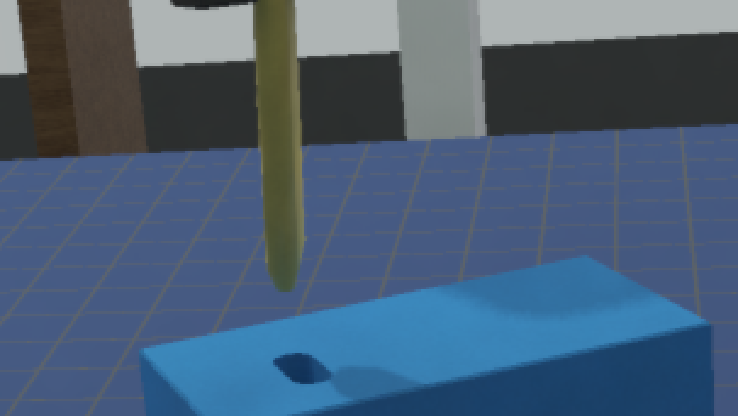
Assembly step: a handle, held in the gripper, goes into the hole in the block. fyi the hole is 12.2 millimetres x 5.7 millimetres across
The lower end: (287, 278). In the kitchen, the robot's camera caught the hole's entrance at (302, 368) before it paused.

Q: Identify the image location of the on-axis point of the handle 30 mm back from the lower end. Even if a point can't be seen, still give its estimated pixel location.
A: (277, 76)

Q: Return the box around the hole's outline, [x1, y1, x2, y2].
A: [272, 353, 332, 384]

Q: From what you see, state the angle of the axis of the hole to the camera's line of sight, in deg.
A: 69 degrees

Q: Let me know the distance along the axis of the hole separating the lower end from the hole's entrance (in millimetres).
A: 12 mm

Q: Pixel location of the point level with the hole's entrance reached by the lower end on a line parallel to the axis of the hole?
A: (294, 363)

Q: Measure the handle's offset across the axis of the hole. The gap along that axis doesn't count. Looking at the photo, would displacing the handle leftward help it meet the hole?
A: No

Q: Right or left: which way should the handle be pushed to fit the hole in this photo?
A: It should be pushed to the right.

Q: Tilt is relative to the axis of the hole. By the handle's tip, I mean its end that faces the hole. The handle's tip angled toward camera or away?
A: away

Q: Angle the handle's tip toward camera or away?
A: toward

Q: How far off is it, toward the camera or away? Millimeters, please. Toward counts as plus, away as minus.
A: -2 mm

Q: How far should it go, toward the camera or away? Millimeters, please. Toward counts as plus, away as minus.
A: +2 mm

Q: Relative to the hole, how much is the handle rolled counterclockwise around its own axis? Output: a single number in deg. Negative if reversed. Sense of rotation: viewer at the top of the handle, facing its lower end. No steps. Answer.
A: -28

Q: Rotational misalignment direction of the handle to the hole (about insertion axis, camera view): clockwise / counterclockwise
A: clockwise
